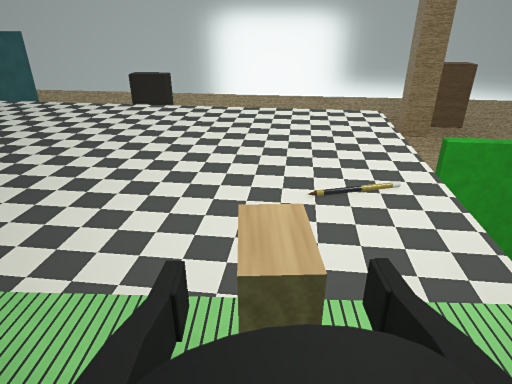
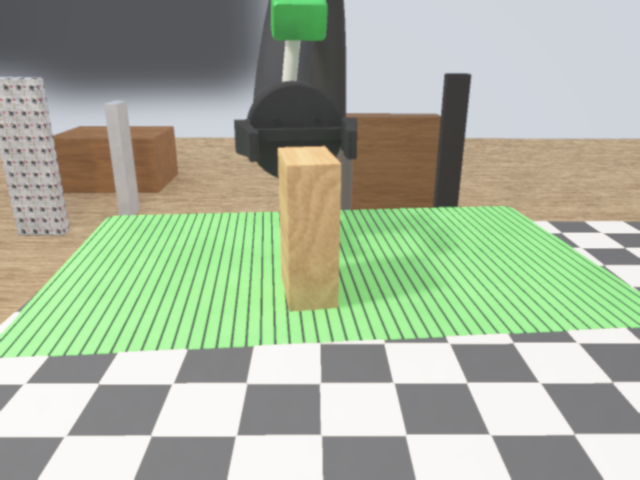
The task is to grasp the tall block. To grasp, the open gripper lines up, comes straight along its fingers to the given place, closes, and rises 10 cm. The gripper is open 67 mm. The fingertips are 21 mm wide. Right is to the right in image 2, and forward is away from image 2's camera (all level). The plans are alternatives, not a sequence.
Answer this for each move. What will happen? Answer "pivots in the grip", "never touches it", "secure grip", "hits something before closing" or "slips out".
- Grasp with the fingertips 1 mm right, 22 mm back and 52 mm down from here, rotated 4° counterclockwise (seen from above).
secure grip
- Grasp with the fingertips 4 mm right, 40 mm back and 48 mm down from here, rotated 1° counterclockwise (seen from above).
secure grip
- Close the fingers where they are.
never touches it
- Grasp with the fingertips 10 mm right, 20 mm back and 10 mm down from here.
secure grip
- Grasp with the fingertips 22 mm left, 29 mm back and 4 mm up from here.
hits something before closing
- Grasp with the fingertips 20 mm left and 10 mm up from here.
never touches it
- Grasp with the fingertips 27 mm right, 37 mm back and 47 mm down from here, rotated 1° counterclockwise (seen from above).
hits something before closing
